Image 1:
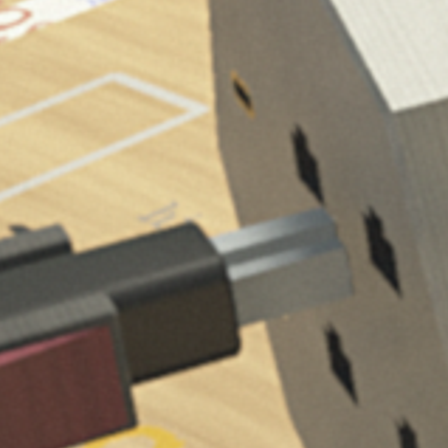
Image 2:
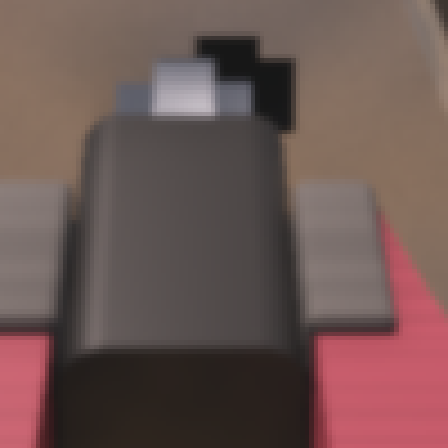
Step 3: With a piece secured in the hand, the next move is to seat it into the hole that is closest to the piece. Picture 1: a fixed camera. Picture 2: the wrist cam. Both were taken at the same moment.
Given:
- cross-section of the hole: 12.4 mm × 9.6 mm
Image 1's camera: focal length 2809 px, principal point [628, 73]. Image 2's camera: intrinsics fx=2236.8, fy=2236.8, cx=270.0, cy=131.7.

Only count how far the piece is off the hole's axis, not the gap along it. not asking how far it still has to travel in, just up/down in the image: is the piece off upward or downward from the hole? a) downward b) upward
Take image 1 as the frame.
b
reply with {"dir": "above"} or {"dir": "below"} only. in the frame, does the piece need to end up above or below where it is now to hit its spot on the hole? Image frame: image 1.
{"dir": "below"}
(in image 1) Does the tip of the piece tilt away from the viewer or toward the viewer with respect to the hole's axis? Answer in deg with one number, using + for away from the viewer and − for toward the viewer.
0
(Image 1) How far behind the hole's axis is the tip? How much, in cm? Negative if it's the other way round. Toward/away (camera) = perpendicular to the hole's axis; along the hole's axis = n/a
0.4
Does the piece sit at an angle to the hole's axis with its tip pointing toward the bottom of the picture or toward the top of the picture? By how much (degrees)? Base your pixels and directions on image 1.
0°
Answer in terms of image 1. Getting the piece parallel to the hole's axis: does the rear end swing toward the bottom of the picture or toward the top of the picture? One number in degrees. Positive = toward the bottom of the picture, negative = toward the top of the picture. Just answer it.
0
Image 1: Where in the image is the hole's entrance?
[381, 254]
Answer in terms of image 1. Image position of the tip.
[336, 253]
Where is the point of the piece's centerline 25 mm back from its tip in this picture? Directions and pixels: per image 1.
[139, 309]
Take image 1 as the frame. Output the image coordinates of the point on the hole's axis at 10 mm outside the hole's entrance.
[304, 276]
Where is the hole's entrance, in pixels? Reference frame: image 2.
[227, 96]
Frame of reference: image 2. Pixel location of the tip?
[183, 116]
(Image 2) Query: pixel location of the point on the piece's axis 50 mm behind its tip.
[182, 406]
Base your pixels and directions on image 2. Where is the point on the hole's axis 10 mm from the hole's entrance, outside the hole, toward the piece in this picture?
[228, 141]
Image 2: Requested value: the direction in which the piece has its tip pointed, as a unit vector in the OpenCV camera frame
[-0.03, -0.40, 0.92]
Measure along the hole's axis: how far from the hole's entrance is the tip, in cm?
0.5 cm
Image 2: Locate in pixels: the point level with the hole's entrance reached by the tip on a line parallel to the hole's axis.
[183, 96]
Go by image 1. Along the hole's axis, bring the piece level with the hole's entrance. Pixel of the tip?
[371, 243]
